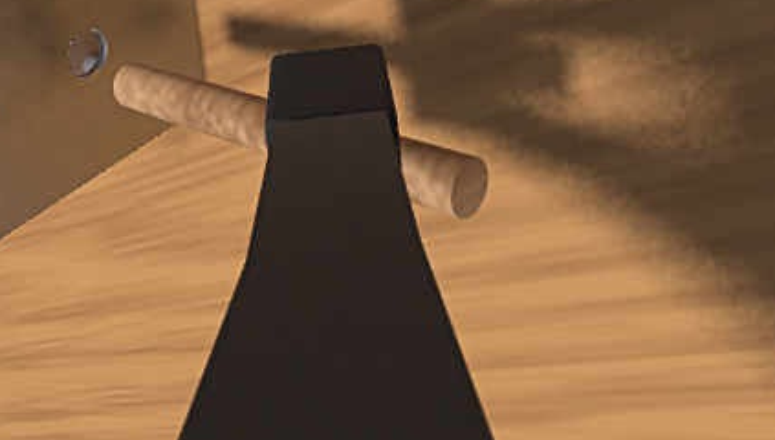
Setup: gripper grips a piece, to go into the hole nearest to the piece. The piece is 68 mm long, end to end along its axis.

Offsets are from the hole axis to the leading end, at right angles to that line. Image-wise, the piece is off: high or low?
Low
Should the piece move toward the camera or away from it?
toward
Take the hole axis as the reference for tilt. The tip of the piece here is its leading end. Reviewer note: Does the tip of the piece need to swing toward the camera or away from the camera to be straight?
The tip needs to swing 10° toward the camera.
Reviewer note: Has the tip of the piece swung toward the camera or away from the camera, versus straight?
The tip has swung 10° away from the camera.
